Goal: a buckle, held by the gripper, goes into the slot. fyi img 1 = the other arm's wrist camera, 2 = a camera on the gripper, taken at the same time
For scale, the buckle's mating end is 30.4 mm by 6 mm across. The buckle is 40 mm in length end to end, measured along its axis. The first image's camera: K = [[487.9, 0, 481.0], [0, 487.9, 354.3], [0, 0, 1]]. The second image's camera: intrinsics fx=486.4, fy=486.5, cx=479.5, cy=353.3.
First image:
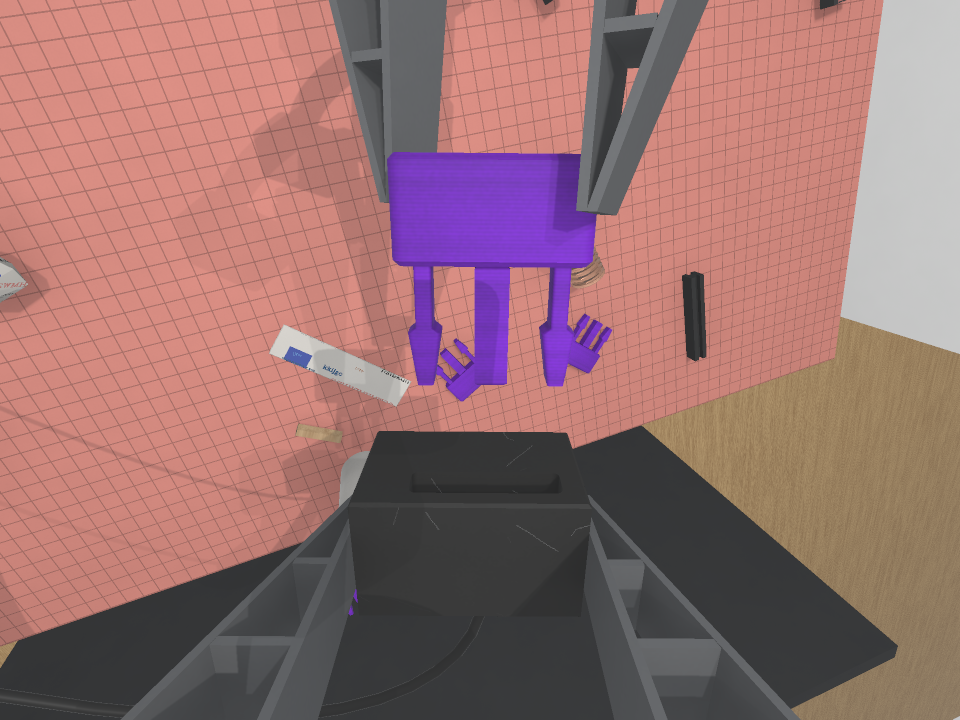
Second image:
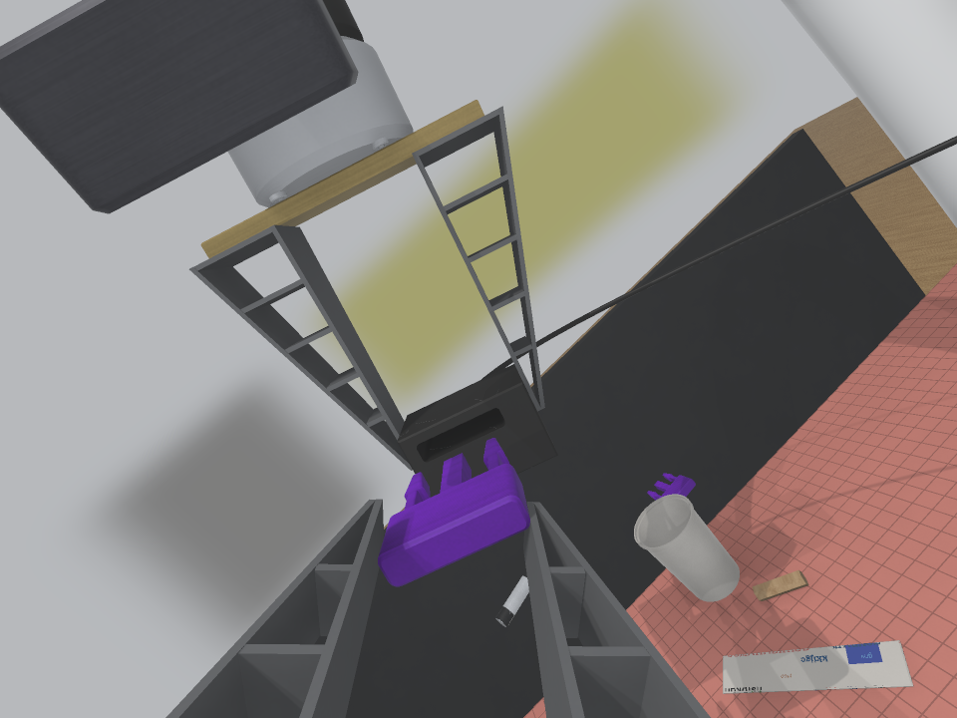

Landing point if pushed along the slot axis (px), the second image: (459, 436)
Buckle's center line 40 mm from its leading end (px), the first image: (493, 155)

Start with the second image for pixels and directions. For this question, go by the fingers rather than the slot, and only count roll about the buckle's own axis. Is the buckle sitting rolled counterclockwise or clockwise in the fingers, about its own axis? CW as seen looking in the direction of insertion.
Counterclockwise
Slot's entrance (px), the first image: (485, 482)
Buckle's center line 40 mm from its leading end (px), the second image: (453, 543)
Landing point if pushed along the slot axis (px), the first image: (488, 482)
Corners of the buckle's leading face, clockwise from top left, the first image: (421, 373), (558, 374), (563, 386), (417, 385)
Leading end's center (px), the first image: (490, 379)
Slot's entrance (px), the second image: (460, 435)
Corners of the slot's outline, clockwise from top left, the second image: (414, 445), (497, 406), (507, 424), (424, 463)
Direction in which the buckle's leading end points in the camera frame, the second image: [-0.02, -0.20, 0.98]
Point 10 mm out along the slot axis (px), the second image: (460, 446)

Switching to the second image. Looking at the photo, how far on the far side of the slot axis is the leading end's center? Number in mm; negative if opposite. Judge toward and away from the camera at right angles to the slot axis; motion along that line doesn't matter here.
0.3
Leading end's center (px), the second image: (457, 464)
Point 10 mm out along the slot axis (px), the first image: (486, 440)
